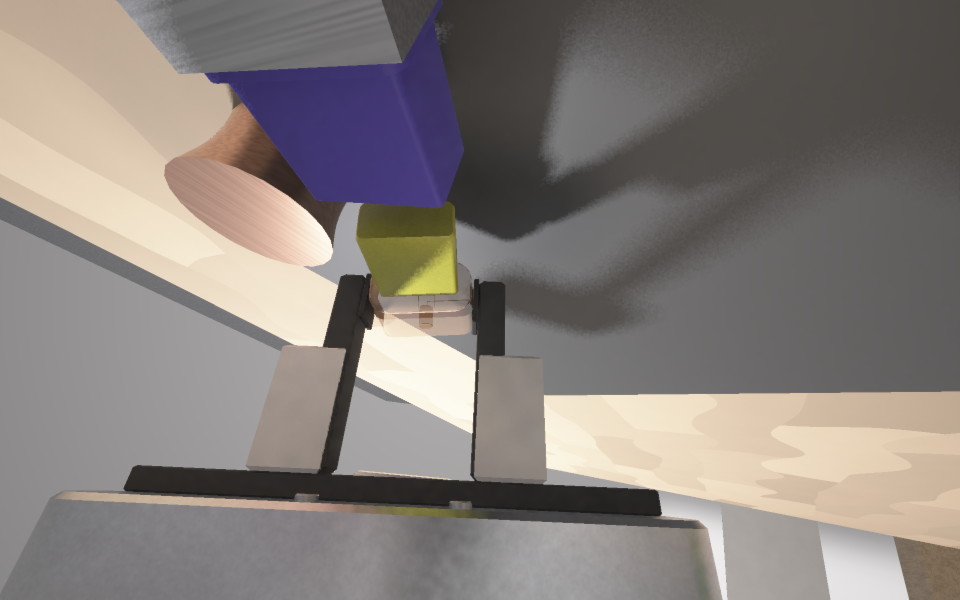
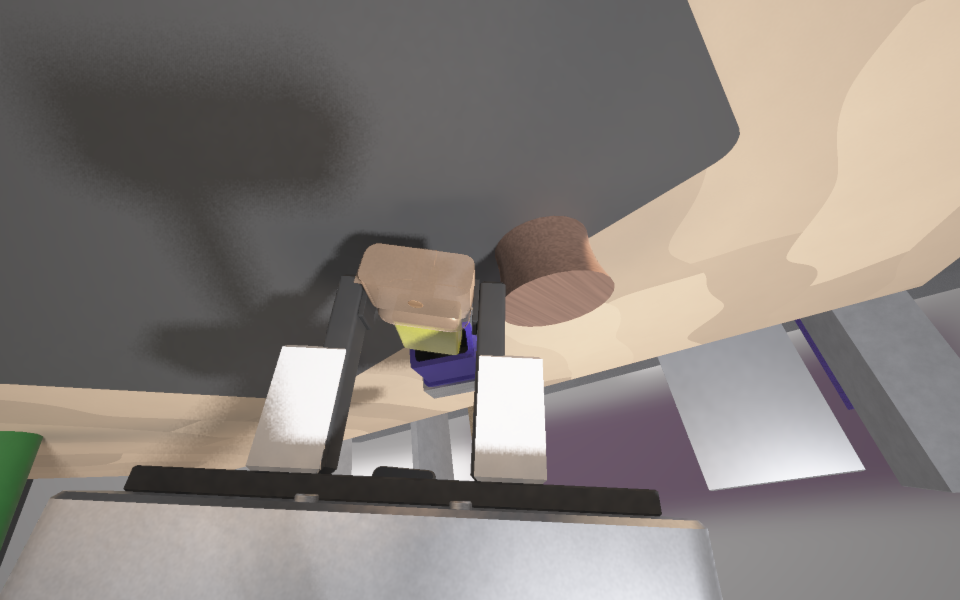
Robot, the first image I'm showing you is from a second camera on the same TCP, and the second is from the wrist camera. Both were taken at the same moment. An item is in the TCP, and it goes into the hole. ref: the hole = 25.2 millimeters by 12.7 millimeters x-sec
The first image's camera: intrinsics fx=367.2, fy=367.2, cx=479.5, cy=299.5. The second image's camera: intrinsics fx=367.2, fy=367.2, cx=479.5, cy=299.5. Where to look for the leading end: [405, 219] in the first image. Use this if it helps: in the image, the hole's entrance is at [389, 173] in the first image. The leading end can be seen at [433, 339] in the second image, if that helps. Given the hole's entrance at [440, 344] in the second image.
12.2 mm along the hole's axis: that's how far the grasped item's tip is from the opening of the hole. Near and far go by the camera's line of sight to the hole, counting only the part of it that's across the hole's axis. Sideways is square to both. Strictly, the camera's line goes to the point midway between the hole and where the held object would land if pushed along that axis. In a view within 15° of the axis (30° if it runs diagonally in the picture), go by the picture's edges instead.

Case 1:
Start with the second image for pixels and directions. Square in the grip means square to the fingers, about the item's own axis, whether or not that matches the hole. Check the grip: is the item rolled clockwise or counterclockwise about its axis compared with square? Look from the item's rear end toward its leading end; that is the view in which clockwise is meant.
clockwise
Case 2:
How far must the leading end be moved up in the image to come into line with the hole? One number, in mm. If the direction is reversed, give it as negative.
2.2
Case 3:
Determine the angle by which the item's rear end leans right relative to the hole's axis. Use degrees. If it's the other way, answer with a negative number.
11
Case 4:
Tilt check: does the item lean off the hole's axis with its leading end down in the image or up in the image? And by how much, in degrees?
down, 1 degree
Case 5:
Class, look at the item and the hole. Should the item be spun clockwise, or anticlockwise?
anticlockwise
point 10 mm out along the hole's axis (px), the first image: [404, 206]
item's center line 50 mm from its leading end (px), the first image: [426, 309]
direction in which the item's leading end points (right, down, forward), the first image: [0.03, -0.47, -0.88]
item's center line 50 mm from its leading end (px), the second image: [419, 281]
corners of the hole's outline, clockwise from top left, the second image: [413, 337], [465, 326], [468, 352], [415, 362]
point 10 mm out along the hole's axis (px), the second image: [434, 337]
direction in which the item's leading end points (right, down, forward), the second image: [-0.03, 0.47, 0.88]
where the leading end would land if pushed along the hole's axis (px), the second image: [440, 348]
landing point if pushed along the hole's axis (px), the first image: [386, 180]
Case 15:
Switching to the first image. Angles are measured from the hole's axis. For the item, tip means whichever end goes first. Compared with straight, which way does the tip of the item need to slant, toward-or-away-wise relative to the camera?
Away from the camera
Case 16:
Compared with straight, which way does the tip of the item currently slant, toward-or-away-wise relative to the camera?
Toward the camera
